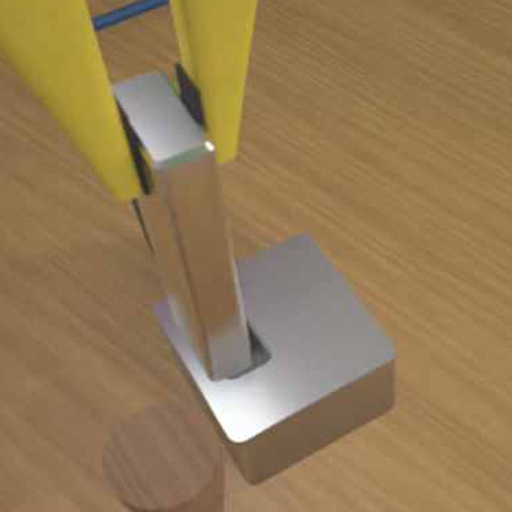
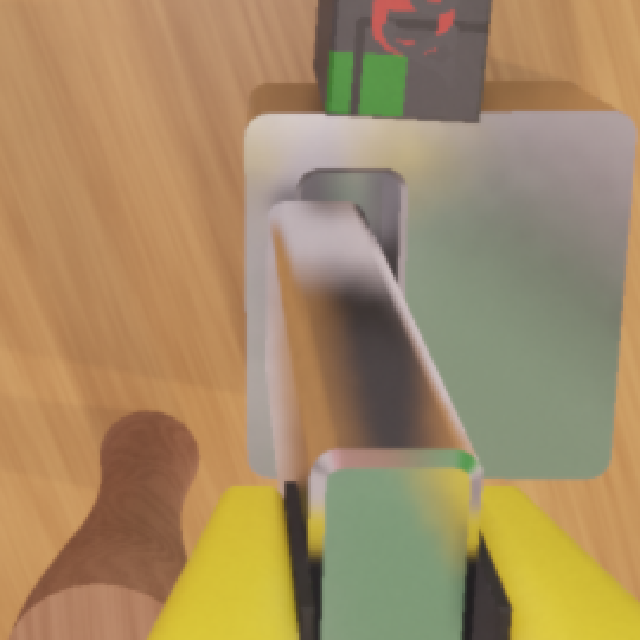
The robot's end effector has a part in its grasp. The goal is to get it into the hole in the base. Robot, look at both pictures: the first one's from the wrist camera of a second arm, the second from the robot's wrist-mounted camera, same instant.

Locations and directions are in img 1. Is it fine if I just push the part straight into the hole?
No. Tilt the part's back end 2° left, pivoting on its leading end. Move the part 4.9 mm right and 3.7 mm away from the camera. Then push it straight in.
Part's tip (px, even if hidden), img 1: [213, 341]
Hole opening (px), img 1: [228, 334]
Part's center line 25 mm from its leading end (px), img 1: [200, 291]
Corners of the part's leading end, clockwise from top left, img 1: [177, 319], [212, 303], [250, 365], [214, 382]
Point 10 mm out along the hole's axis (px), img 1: [222, 316]
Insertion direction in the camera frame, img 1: [0.01, 0.49, 0.87]
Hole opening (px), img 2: [350, 268]
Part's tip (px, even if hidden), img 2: [313, 292]
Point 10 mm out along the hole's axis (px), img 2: [354, 287]
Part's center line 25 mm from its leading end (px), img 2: [328, 351]
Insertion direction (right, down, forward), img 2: [0.04, -0.28, 0.96]
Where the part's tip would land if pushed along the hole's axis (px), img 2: [312, 284]
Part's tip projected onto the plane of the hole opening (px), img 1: [215, 348]
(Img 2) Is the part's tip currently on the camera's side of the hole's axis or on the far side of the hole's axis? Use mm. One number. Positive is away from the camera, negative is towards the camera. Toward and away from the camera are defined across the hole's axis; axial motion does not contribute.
1.6
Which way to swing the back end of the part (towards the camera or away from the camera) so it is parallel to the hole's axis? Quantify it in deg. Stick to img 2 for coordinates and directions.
1° towards
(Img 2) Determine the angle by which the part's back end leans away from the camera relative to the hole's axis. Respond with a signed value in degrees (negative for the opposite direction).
1
